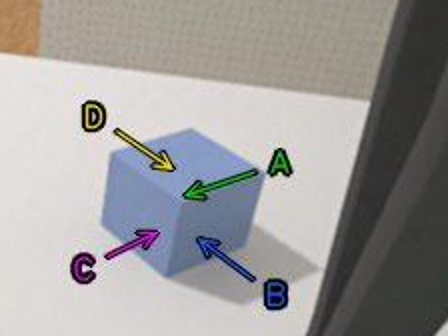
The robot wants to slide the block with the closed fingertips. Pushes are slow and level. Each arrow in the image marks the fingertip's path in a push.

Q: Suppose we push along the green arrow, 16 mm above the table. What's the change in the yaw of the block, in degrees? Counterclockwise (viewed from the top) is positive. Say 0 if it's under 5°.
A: 7
